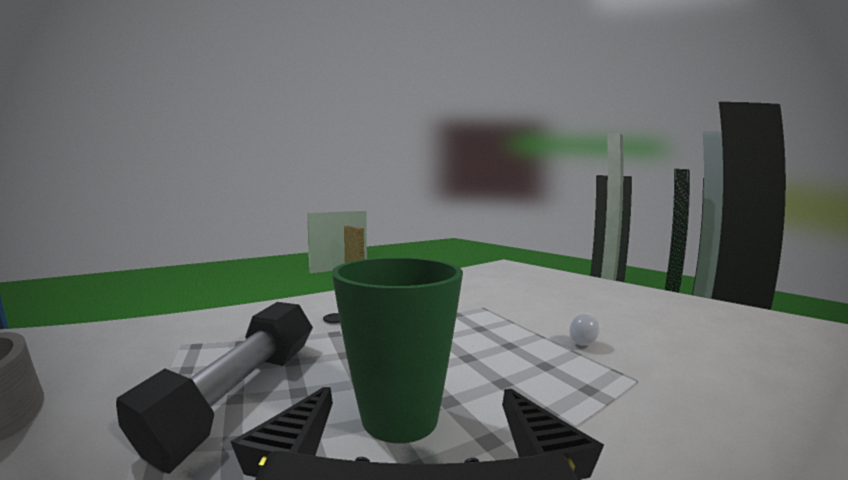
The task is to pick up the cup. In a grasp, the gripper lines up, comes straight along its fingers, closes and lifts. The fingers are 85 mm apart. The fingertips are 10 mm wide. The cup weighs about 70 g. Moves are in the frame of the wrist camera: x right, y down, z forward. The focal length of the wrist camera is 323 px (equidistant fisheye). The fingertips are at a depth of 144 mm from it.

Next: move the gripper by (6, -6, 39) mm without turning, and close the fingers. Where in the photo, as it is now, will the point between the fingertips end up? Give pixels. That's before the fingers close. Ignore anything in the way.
(429, 361)

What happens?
A finger hits the cup on the way in.

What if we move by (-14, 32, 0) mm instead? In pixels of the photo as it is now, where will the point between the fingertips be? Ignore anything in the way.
(392, 449)

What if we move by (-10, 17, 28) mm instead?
(400, 402)

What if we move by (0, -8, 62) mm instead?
(419, 344)

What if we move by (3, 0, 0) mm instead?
(423, 399)

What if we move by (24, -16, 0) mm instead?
(467, 370)

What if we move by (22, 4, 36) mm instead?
(455, 377)

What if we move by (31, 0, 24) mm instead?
(473, 378)

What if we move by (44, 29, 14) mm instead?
(496, 428)
